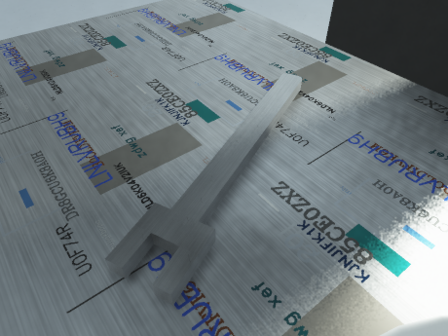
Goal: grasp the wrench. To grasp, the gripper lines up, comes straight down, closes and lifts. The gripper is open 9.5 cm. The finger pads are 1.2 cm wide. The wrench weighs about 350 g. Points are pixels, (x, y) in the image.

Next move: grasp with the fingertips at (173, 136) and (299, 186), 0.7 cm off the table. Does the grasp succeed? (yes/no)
yes
